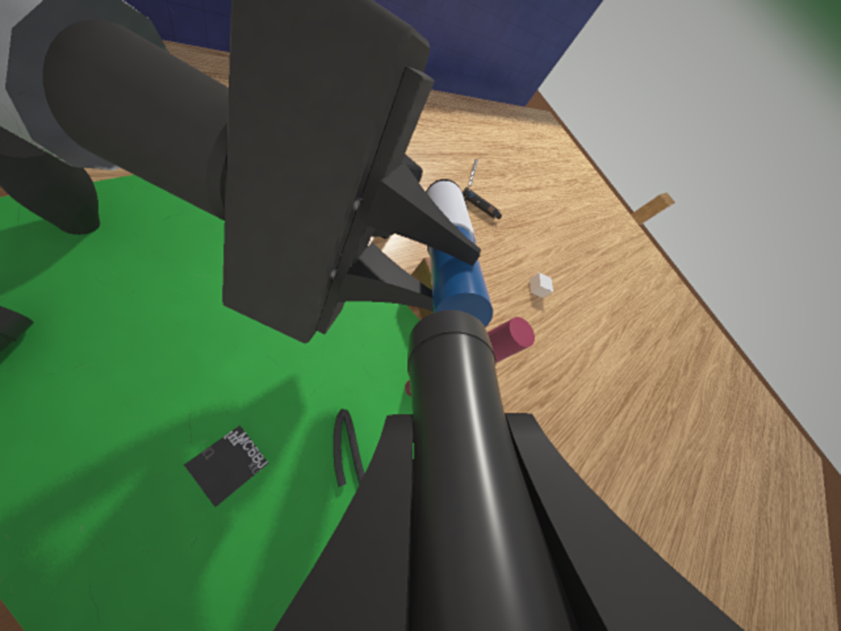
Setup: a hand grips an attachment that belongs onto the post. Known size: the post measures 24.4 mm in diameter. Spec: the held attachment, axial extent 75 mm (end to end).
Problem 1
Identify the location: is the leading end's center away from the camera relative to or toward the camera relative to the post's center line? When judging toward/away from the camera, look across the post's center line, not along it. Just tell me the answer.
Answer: toward
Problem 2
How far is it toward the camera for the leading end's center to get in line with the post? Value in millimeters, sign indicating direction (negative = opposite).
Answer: -5
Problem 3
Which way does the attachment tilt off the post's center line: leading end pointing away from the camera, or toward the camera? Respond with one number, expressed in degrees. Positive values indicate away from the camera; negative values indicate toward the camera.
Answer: +9
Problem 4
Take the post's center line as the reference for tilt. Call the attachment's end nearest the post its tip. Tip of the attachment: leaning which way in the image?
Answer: Left
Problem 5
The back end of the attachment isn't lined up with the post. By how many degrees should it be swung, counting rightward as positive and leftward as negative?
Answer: -2°
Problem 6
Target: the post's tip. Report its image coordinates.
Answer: (463, 316)
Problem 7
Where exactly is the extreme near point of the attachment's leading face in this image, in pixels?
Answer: (442, 310)
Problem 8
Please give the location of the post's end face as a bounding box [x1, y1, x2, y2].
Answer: [434, 292, 493, 336]
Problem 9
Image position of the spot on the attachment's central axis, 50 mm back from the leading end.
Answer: (468, 490)
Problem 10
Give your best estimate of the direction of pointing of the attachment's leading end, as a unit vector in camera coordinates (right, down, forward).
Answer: [-0.01, -0.55, 0.84]
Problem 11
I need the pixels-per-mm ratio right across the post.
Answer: 2.4
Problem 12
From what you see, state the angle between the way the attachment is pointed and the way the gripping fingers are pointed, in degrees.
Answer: 1 degree
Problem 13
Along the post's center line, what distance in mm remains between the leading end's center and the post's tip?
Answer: 18 mm
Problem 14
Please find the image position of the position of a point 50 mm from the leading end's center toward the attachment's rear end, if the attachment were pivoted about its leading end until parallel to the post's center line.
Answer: (464, 505)
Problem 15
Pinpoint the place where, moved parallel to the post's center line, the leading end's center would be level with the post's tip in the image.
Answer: (444, 309)
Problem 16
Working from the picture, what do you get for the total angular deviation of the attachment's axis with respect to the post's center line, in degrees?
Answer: 9 degrees
